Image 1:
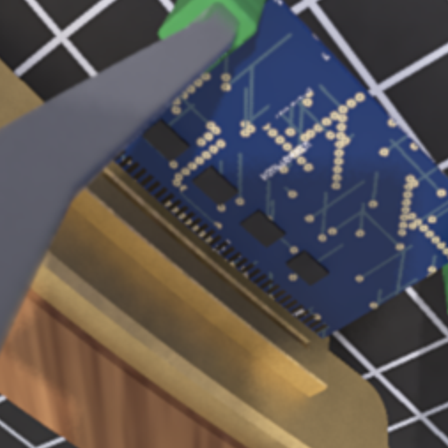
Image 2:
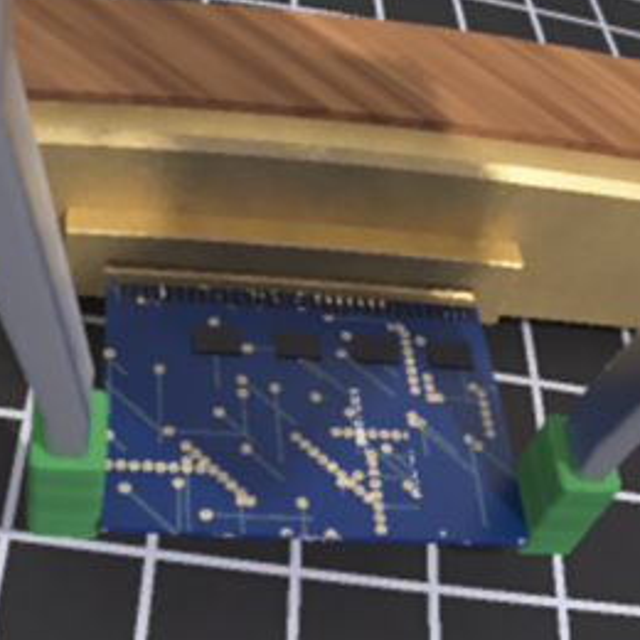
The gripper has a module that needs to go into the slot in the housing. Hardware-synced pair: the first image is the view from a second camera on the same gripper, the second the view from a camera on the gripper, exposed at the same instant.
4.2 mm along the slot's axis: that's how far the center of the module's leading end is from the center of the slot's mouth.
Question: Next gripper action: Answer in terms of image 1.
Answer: It's lined up and straight, so guide it straight in.
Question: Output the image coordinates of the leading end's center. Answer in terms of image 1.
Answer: [216, 249]
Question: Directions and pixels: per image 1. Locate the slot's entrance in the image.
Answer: [203, 258]
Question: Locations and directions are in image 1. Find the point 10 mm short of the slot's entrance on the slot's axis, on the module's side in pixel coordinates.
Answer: [235, 236]
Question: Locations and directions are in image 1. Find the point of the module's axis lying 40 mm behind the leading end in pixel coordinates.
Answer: [357, 150]
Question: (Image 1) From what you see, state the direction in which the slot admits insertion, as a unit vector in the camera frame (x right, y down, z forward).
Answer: [-0.78, 0.55, 0.30]
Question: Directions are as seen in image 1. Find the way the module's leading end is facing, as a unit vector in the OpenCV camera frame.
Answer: [-0.78, 0.56, 0.30]
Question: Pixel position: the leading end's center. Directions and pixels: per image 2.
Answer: [297, 295]
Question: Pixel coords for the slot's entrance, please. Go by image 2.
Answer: [296, 278]
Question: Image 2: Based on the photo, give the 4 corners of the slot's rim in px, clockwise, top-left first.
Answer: [112, 262], [469, 289], [466, 296], [112, 270]
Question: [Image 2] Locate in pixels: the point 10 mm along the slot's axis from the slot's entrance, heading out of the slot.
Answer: [301, 319]
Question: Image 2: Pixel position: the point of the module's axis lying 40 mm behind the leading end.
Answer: [319, 484]
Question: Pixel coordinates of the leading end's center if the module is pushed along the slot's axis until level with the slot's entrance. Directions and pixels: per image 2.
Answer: [295, 278]
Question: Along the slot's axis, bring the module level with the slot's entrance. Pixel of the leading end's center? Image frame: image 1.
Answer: [203, 259]
